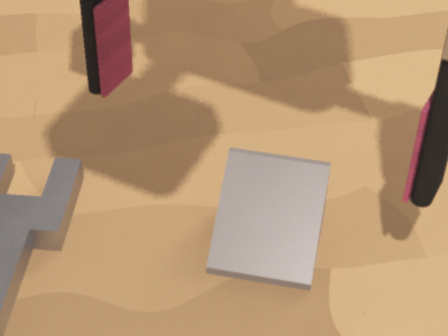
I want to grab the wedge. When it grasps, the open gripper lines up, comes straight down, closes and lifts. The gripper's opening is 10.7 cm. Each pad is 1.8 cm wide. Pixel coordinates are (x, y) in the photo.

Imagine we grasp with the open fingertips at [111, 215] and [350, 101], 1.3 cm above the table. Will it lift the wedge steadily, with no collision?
No.
